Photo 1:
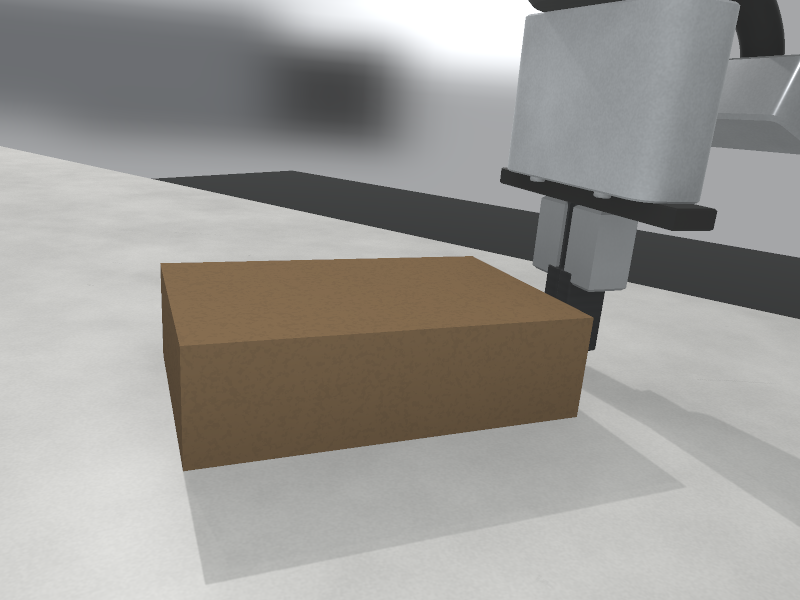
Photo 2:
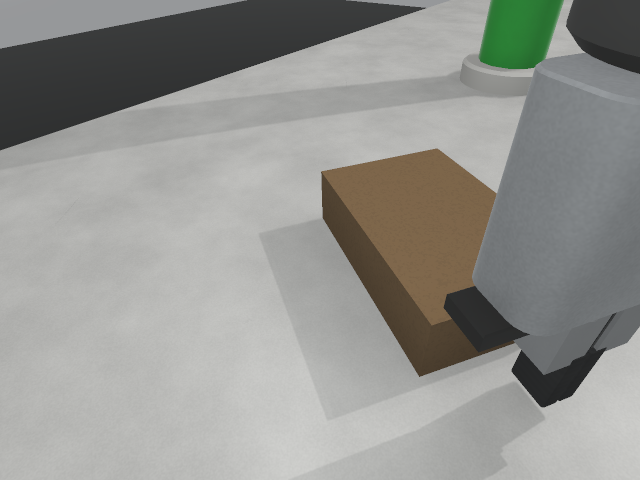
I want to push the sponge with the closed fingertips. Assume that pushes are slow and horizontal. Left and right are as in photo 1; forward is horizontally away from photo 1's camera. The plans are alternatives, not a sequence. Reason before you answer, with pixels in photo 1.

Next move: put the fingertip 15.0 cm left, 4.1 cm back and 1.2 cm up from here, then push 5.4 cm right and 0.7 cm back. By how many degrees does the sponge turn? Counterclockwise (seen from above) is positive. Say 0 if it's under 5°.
Center of mass: (362, 337)
Path: (66, 320) to (256, 342)
Looking along the push, its line passes 2.4 cm right of the center of mass.
Pushing on the right turns it counterclockwise.
Answer: 7

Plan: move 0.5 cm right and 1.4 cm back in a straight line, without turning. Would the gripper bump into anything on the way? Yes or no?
Path of the gripper's tip: (565, 345) to (592, 362)
Height above the table: 0.7 cm to 0.7 cm
Nothing is in the way.
Answer: No

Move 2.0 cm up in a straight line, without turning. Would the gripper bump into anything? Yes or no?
Path of the gripper's tip: (565, 345) to (574, 288)
Height above the table: 0.7 cm to 2.8 cm
Nothing is in the way.
Answer: No

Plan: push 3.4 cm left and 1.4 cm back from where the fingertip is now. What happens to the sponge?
Center of mass: (362, 337)
Path: (565, 345) to (471, 353)
The line of the push goes through the center of mass.
That leaves almost no lever to turn it.
Answer: It slides along with almost no turn.

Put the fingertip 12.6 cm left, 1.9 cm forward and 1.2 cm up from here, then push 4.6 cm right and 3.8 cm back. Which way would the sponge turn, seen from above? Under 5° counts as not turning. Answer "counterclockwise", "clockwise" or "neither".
Center of mass: (362, 337)
Path: (214, 271) to (331, 313)
The line of the push goes through the center of mass.
That leaves almost no lever to turn it.
Answer: neither

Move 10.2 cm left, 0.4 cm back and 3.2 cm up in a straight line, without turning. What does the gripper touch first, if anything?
Path of the gripper's tip: (565, 345) to (268, 234)
Height above the table: 0.7 cm to 4.0 cm
After 1.5 cm, a finger hits the sponge at (518, 336).
Answer: The sponge
